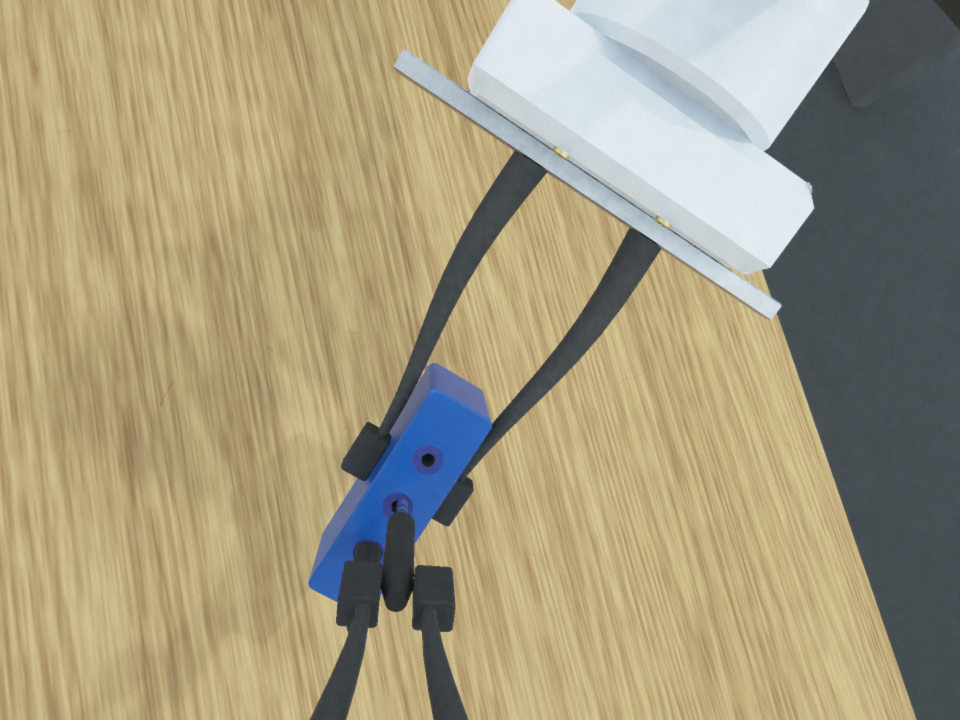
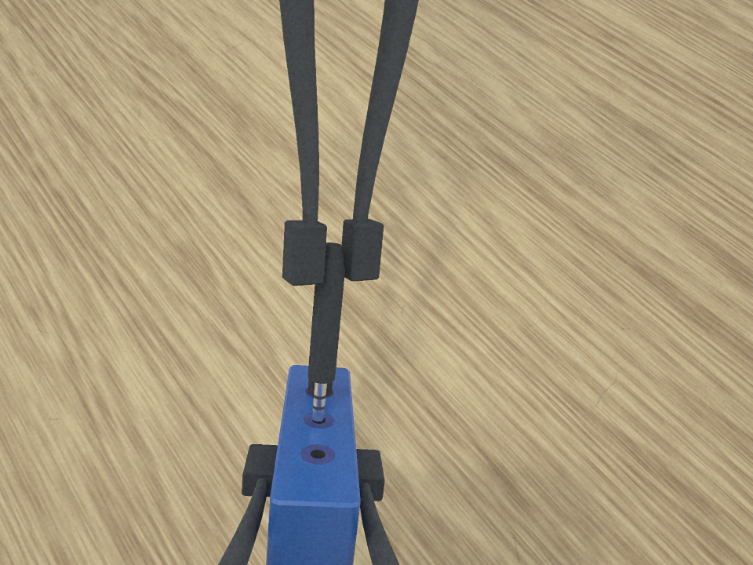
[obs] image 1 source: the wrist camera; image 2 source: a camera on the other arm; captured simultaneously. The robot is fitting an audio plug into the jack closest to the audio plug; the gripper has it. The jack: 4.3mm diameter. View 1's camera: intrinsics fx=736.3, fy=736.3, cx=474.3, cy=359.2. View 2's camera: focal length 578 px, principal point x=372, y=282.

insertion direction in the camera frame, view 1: [-0.07, -0.24, 0.97]

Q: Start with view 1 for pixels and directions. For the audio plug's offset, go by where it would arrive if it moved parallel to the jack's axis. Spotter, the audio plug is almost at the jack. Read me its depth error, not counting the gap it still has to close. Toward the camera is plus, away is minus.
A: +1.7 mm
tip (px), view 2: x=317, y=419
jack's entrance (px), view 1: x=397, y=506
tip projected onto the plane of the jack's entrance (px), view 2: x=317, y=423
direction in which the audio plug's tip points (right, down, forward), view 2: [-0.10, 0.95, 0.29]
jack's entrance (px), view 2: x=318, y=420
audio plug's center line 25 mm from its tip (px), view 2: x=324, y=342

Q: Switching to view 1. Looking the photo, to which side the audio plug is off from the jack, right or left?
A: Right
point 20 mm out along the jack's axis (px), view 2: x=324, y=359
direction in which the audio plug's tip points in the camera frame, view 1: [-0.07, -0.24, 0.97]
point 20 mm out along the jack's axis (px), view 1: x=395, y=537
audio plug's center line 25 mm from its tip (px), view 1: x=399, y=543
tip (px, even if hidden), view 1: x=402, y=503
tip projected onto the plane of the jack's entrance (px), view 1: x=402, y=501
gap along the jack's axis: 1.3 mm
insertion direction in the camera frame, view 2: [-0.10, 0.95, 0.29]
